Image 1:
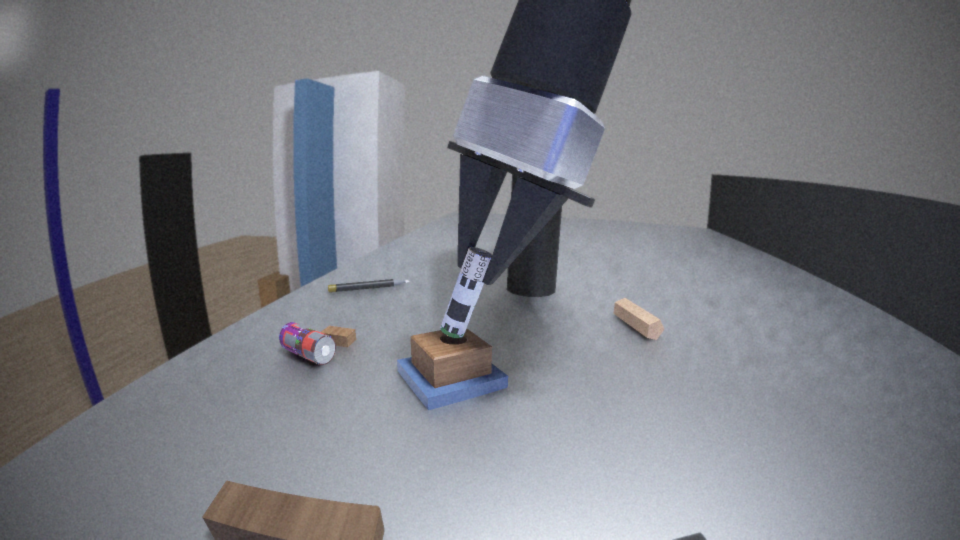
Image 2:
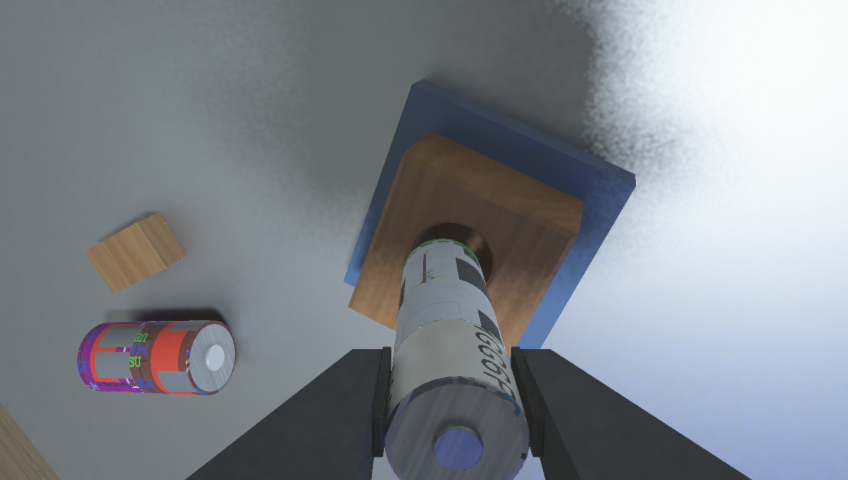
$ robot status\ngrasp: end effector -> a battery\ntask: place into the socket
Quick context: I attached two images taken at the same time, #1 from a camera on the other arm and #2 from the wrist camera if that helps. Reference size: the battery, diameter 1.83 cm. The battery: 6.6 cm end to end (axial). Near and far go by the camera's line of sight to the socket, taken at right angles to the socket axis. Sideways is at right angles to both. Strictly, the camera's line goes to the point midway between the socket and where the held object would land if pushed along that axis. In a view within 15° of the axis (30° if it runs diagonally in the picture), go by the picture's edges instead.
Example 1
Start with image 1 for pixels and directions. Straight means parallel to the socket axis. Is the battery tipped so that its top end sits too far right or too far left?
right

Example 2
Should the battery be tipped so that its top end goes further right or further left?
left

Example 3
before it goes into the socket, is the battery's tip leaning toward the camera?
no

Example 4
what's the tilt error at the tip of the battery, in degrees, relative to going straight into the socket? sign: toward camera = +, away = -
-6°
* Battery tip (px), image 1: (451, 331)
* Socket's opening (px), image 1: (453, 338)
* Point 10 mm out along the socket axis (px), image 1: (453, 326)
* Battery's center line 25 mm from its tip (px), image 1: (462, 302)
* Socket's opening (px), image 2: (452, 261)
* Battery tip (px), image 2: (441, 276)
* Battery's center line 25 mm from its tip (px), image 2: (445, 318)
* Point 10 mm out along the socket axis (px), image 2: (441, 279)
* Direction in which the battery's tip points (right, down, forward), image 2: [0.00, -0.26, 0.96]
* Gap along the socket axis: 5.9 mm
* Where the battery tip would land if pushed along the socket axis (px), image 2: (448, 265)
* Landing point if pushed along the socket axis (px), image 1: (451, 338)

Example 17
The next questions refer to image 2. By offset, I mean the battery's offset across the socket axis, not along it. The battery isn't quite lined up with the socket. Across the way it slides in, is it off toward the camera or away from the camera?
away

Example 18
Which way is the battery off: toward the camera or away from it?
Away from the camera, 1.5 mm.
